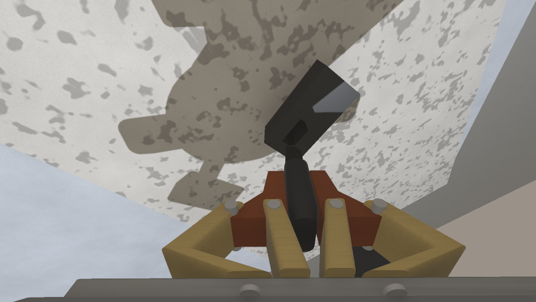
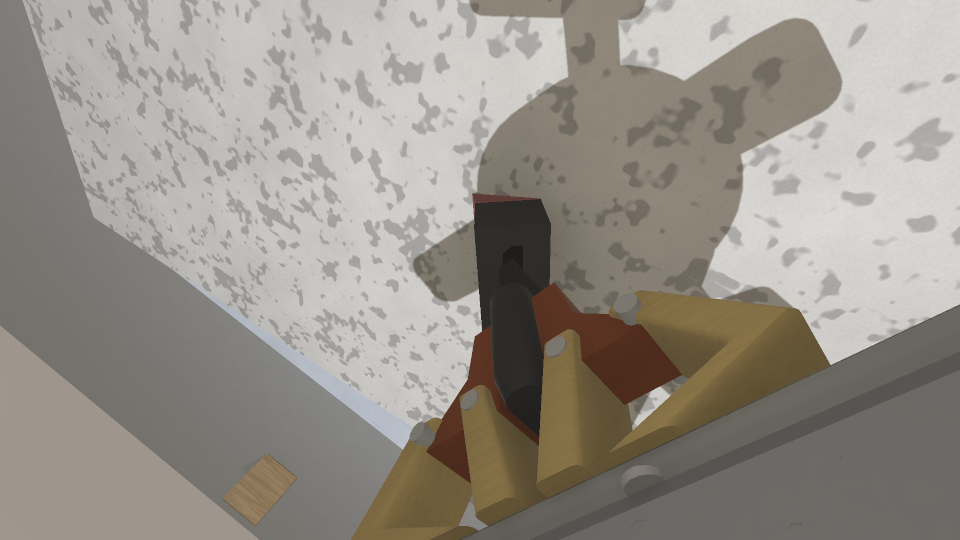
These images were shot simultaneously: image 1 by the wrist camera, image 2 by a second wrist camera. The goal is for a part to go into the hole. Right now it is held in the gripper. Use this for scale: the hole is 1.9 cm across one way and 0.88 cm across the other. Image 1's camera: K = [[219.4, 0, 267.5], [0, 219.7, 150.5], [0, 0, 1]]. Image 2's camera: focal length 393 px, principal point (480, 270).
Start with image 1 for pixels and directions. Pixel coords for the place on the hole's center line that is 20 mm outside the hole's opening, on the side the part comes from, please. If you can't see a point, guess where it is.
(300, 148)
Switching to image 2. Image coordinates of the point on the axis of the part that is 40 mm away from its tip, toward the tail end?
(536, 376)
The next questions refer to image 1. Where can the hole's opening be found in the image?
(296, 134)
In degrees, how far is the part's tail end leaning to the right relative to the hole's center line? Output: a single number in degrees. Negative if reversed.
-0.8
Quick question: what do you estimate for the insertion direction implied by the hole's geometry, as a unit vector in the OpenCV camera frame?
[0.01, -0.48, 0.87]
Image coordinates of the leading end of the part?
(292, 160)
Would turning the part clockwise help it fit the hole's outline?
Yes.
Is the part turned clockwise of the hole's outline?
No.
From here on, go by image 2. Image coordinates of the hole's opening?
(514, 269)
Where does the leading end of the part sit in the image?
(520, 286)
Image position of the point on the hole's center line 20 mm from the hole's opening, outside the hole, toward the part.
(519, 298)
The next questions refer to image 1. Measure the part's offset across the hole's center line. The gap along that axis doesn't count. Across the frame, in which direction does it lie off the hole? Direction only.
left
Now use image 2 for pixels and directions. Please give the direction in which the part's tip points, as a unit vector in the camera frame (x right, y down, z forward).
[0.00, -0.47, 0.88]
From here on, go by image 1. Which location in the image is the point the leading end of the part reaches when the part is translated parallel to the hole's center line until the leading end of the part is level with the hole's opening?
(289, 141)
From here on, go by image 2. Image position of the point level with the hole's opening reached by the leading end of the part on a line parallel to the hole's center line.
(514, 252)
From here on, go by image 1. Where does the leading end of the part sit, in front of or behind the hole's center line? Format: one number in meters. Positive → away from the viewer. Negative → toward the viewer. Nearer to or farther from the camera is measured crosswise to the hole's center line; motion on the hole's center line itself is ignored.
+0.0043
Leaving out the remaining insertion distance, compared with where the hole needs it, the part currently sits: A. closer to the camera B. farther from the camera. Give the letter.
B
